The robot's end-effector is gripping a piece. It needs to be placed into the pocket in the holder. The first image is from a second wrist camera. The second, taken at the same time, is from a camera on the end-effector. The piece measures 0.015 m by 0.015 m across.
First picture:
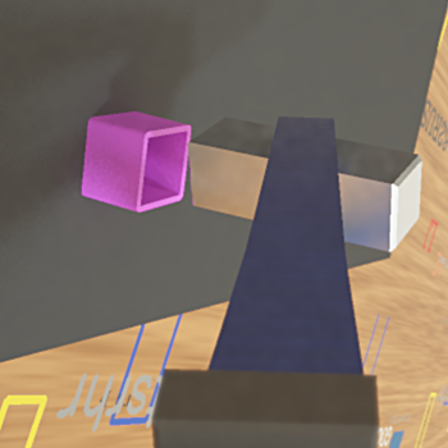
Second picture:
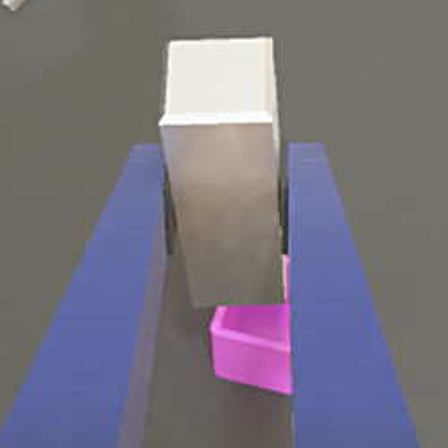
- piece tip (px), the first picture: (206, 159)
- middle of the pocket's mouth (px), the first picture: (164, 167)
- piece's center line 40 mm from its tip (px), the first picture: (375, 196)
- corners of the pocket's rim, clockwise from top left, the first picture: (148, 137), (187, 130), (179, 194), (140, 206)
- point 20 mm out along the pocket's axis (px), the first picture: (240, 188)
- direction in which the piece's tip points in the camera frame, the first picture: [-0.91, -0.20, 0.36]
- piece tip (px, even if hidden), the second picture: (240, 270)
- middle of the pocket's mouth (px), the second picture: (275, 300)
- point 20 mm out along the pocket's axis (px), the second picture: (274, 235)
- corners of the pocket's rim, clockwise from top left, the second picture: (244, 253), (330, 273), (307, 349), (218, 328)
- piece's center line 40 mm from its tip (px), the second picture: (220, 111)
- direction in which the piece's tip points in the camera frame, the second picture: [0.04, 0.60, 0.80]
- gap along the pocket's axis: 12.3 mm
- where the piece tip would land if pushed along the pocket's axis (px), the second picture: (242, 308)
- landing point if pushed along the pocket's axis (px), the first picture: (159, 147)
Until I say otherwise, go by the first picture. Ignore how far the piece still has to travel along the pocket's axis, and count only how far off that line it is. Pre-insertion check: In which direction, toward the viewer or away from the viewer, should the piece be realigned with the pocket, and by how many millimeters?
Away from the viewer, 4.4 mm
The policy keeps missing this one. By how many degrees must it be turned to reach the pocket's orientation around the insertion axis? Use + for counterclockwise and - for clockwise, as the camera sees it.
-16°
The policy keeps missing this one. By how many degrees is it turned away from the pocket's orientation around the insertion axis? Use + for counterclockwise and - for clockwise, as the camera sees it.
16°
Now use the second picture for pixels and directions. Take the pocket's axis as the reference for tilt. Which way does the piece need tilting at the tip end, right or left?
Left
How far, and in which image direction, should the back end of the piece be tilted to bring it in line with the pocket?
2° to the right
